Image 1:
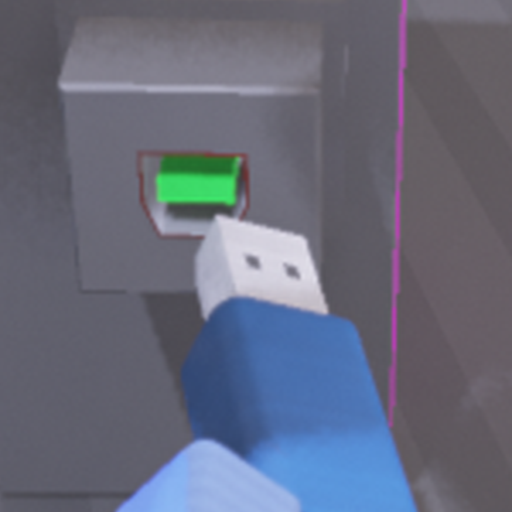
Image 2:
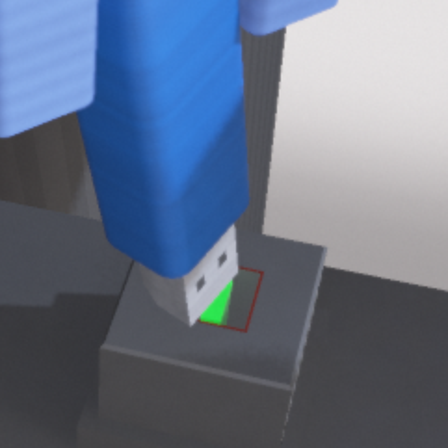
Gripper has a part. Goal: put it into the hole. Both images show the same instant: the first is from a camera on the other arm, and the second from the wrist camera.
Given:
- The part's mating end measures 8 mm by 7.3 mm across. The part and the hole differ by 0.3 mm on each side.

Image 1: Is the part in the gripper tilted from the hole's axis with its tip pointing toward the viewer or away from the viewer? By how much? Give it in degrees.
3 degrees toward
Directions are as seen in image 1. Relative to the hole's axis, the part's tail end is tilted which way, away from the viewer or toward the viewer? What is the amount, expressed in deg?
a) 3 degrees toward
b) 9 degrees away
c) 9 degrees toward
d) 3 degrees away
d
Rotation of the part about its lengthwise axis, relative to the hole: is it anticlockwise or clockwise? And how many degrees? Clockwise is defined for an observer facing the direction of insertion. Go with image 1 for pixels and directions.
25 degrees clockwise
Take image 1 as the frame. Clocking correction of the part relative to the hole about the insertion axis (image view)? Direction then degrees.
CCW 25 deg
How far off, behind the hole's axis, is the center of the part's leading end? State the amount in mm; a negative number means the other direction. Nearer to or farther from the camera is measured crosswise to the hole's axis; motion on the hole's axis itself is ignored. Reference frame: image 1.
2.1
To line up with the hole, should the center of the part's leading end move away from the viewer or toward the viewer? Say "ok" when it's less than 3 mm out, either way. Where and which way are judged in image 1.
ok
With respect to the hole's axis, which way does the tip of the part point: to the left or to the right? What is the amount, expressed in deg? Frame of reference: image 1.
13 degrees left
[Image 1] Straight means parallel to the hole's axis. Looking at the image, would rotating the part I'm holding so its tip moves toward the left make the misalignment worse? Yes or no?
Yes
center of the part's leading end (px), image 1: (243,257)
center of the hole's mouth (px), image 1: (194,195)
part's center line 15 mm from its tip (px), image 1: (274,375)
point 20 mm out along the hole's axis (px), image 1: (173,331)
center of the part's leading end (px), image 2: (187,283)
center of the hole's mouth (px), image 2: (217,293)
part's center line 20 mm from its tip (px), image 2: (170,169)
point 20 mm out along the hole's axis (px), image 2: (234,156)
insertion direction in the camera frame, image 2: [0.03, 0.60, 0.80]
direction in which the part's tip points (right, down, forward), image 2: [0.18, 0.44, 0.88]
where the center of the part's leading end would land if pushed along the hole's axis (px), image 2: (183,317)
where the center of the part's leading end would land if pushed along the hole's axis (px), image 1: (246,223)
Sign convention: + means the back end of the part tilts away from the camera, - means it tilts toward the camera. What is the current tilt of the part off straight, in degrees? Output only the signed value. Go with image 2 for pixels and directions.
-12
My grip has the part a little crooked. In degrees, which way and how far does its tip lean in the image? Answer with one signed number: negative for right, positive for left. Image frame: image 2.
-7°
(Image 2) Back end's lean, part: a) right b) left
b
